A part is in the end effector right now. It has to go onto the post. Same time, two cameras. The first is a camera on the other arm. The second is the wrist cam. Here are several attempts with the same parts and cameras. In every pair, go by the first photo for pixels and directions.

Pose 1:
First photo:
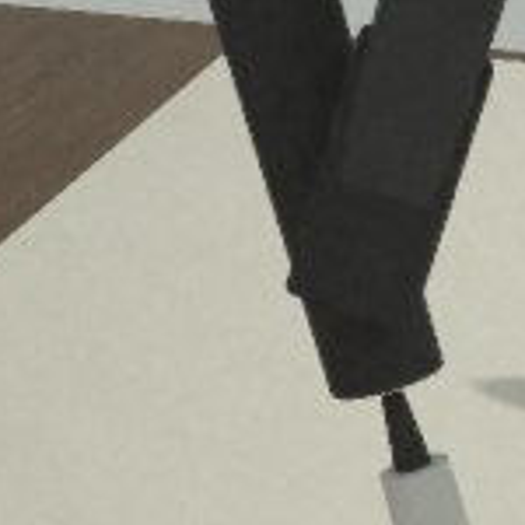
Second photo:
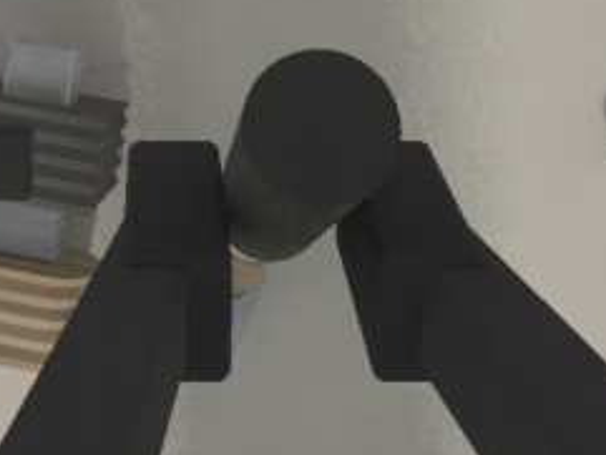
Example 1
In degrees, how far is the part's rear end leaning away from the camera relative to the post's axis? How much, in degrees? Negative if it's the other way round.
0
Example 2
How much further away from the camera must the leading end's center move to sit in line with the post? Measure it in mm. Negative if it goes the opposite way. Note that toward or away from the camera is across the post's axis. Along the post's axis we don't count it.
0.0
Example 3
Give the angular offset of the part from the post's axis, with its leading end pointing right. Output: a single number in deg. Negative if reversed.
0

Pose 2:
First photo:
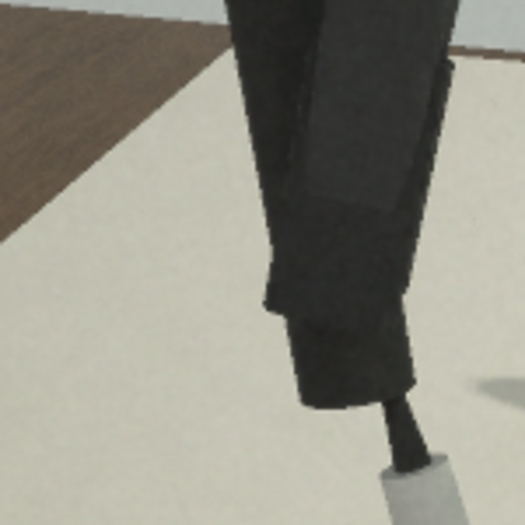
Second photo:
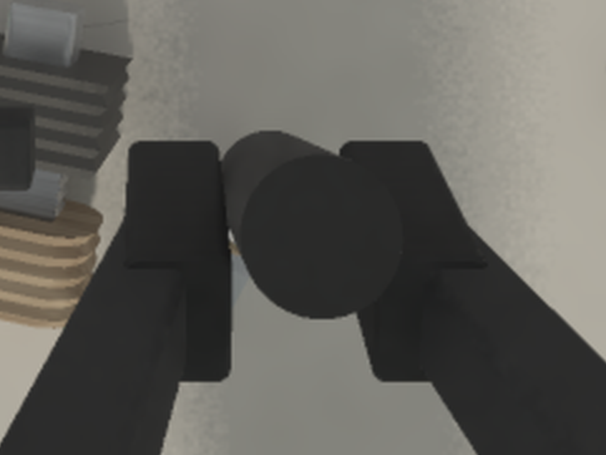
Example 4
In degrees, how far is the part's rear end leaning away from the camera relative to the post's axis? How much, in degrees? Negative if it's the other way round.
-1
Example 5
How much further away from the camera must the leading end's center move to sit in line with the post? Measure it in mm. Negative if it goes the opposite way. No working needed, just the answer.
-0.6
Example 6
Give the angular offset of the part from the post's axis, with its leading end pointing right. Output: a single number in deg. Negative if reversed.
-7

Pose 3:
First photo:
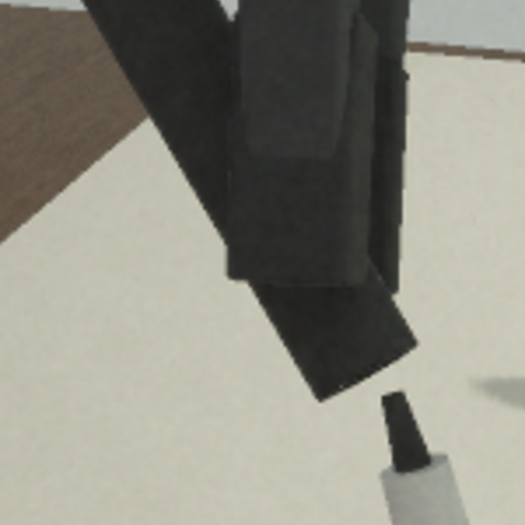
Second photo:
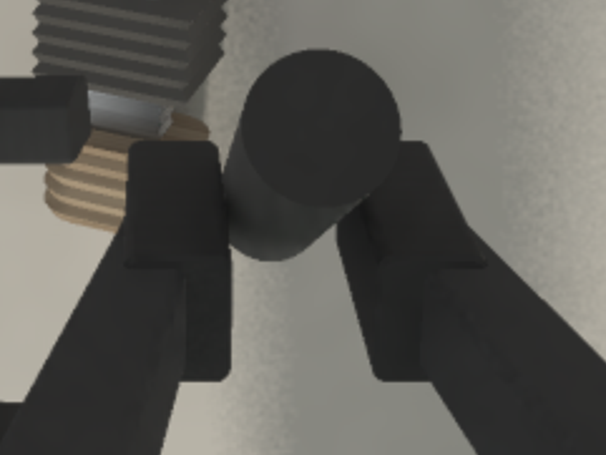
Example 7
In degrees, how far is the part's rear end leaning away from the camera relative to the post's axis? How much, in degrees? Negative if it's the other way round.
15
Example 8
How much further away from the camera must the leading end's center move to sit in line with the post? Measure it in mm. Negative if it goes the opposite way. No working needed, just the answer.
-1.0
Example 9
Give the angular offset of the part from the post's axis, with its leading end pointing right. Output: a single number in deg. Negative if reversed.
14

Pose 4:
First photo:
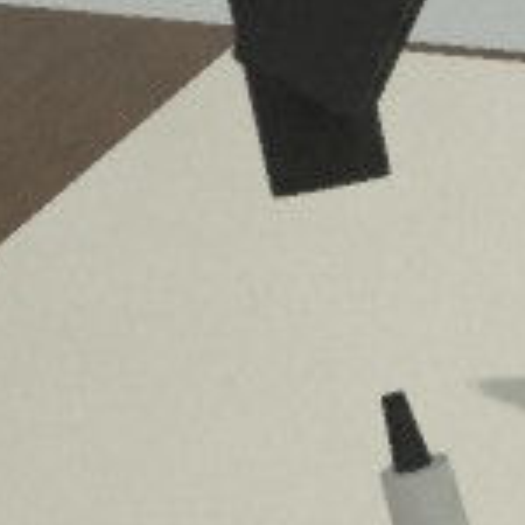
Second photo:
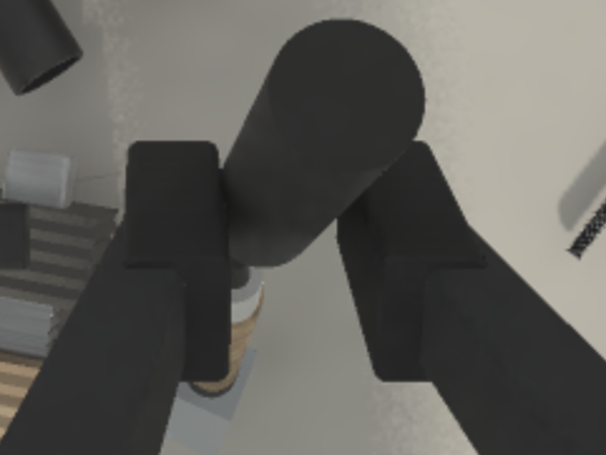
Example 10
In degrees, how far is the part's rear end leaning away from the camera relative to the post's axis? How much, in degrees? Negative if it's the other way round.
3
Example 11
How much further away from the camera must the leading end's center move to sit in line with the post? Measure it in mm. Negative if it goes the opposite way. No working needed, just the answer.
-1.6
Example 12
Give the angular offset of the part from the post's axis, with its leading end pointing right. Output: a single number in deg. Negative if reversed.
-5

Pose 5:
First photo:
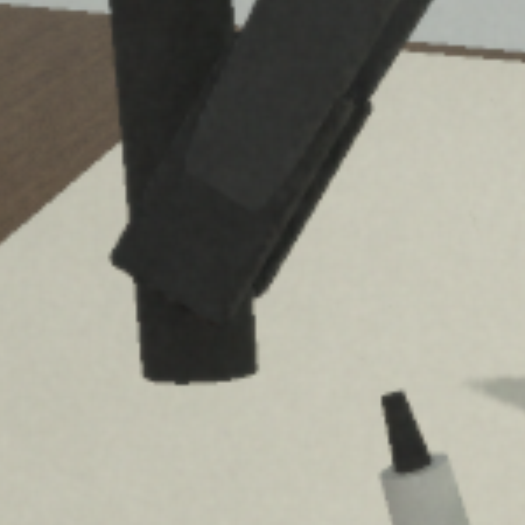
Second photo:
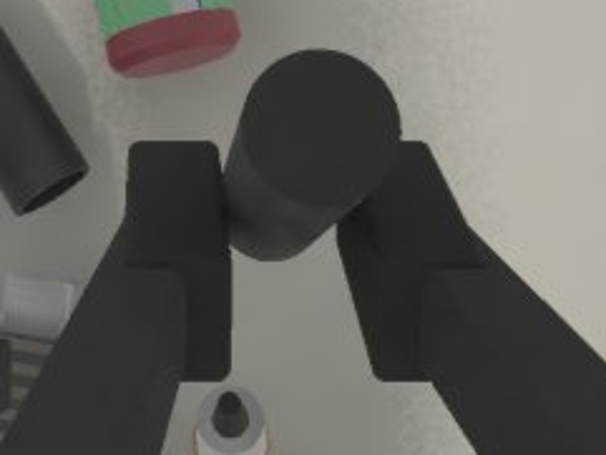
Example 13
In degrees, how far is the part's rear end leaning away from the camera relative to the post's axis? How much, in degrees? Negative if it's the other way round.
1
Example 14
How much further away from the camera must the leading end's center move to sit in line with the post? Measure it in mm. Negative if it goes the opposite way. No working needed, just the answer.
-9.9
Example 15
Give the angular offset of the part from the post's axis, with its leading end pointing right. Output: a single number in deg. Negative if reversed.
-14
